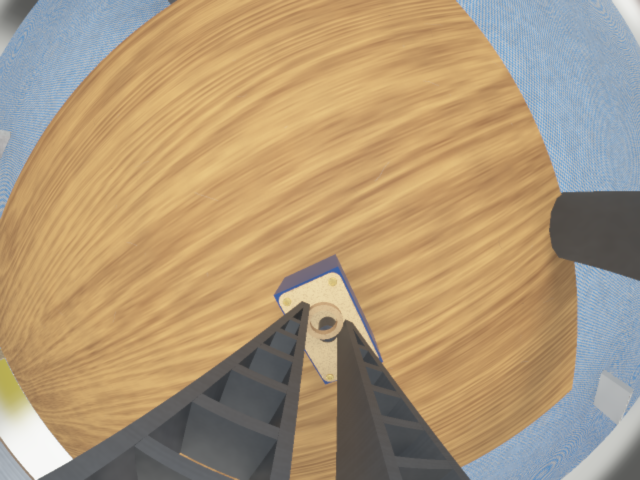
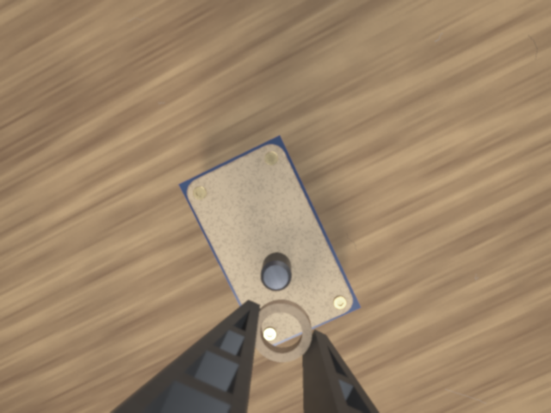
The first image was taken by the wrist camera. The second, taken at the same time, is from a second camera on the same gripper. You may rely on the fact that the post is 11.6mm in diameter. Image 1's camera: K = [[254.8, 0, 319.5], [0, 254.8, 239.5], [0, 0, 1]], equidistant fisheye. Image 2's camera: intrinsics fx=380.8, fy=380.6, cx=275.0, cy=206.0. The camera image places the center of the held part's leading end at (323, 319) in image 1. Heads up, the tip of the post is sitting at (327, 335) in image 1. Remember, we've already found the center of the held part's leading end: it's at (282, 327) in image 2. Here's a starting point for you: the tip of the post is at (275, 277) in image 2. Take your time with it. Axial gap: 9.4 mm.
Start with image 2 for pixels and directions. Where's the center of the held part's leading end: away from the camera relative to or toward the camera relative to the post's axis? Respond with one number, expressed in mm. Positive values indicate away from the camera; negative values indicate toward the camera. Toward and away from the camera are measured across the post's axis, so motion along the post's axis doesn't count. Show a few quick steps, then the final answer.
Image 2: leading end at (282, 327), post at (275, 277)
Image 1: leading end at (323, 319), post at (327, 335)
Let g be the gap along the axis, d the offset away from image 2's camera, and s the offset to the right in image 2
s ≈ 3.1 mm
In image 2 it looks 16.8 mm out along the axis: 0.29 g + 0.96 d - 0.04 s = 16.8
In image 1 it looks -8.8 mm out along the axis: 0.47 g - 0.88 d - 0.05 s = -8.8
Solving: g = 9.3 mm, d = 14.8 mm
=> +14.8
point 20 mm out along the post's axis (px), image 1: (327, 353)
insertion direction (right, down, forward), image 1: [0.03, -0.11, 0.99]
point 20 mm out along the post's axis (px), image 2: (274, 296)
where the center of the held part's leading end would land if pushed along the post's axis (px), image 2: (282, 316)
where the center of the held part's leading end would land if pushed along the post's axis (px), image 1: (323, 312)
